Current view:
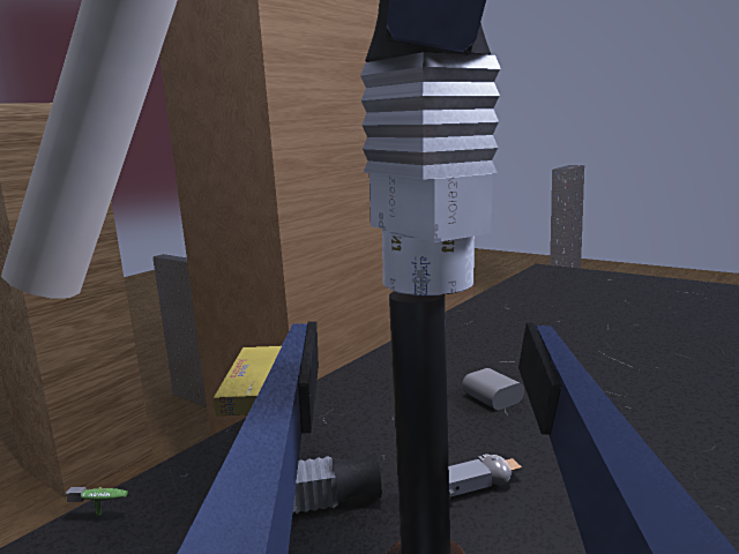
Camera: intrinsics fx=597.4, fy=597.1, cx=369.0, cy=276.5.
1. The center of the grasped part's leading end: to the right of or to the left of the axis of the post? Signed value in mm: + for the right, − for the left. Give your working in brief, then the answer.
Leading end at (427, 283), post at (416, 294)
Gap along the axis ≈ 2.4 mm
Pushed straight on, it lands at (428, 294)
Its miss has a component of 11.4 px to the right
Scale that way ≈ 4.85 px/mm
Offset = 11.4 / 4.85 = 2.4 mm
So: 2.4
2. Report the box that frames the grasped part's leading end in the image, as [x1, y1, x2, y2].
[383, 272, 473, 296]
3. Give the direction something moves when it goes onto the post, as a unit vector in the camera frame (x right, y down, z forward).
[0.05, 0.97, 0.25]
